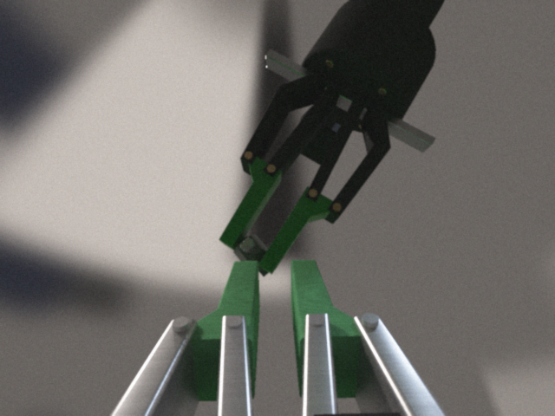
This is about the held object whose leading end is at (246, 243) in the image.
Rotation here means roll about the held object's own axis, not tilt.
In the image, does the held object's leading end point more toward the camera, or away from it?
toward
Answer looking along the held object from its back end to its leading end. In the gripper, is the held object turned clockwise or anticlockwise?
anticlockwise
